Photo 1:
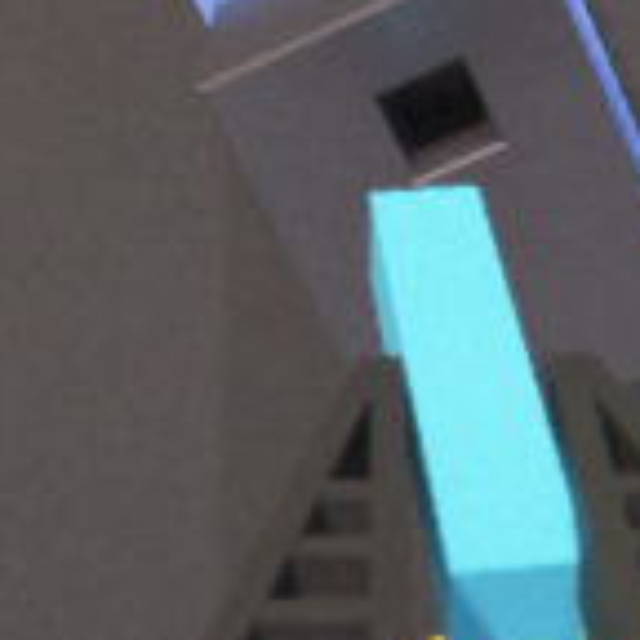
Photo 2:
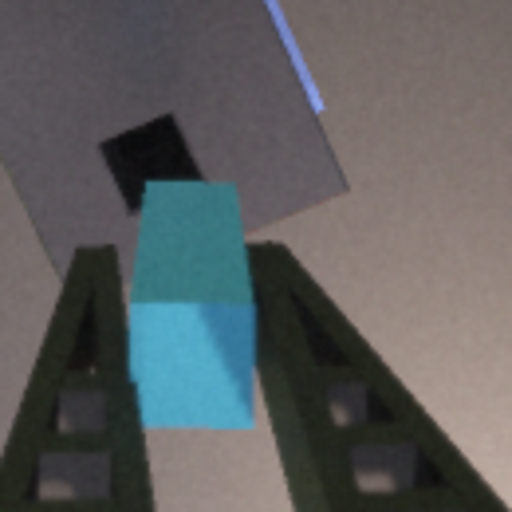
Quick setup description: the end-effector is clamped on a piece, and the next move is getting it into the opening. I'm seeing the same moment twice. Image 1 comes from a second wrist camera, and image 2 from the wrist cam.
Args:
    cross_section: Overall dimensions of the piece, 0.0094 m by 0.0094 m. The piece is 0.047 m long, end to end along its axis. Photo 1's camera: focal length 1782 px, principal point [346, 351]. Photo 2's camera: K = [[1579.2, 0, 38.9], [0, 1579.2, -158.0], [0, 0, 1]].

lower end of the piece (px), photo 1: [422, 233]
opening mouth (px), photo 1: [438, 121]
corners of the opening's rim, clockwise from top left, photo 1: [375, 99], [463, 59], [501, 142], [415, 181]
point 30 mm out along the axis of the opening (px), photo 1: [456, 236]
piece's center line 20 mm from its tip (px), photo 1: [457, 373]
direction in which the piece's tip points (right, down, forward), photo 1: [-0.11, -0.62, 0.78]
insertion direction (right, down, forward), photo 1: [-0.01, -0.44, 0.90]
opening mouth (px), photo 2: [150, 163]
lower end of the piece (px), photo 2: [191, 226]
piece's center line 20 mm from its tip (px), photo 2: [191, 275]
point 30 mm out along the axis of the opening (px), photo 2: [171, 279]
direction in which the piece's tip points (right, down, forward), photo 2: [0.10, 0.02, 1.00]
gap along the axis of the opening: 23.1 mm
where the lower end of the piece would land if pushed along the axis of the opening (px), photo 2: [172, 143]
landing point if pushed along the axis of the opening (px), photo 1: [412, 145]
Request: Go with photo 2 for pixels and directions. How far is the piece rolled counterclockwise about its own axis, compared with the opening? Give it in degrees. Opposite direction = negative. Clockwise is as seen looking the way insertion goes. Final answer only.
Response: -24
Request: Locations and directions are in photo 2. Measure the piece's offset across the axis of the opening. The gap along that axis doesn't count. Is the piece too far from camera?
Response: No
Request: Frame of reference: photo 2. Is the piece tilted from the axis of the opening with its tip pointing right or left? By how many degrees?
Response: 3° right
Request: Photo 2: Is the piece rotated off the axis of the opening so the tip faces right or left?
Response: right
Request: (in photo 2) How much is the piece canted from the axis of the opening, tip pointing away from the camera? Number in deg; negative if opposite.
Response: 13
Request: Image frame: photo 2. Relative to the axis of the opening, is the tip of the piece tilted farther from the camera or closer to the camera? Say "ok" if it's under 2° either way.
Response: farther
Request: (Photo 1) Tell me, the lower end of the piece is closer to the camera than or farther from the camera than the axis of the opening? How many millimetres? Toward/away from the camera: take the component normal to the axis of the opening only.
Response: 2.2 mm farther
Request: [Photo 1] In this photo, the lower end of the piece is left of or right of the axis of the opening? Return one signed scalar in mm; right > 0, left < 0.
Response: -2.9
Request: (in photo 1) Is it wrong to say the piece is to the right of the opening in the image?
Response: Yes
